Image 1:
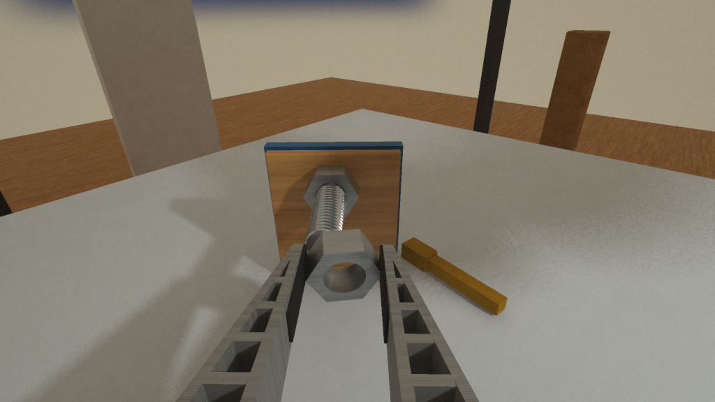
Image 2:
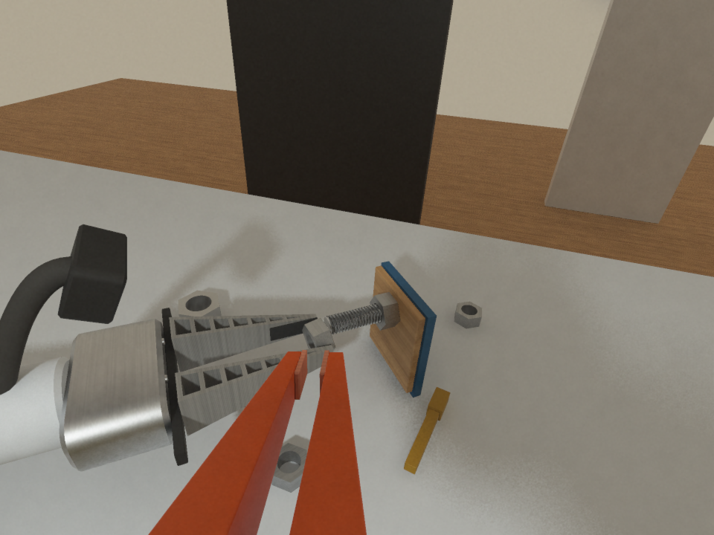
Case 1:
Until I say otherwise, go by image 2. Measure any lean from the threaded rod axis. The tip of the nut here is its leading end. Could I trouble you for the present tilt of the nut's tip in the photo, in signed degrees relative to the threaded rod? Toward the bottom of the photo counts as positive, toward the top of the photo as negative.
-10°
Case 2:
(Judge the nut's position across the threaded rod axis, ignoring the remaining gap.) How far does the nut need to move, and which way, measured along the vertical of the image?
6.8 mm toward the top
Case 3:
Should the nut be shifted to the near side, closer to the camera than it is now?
No
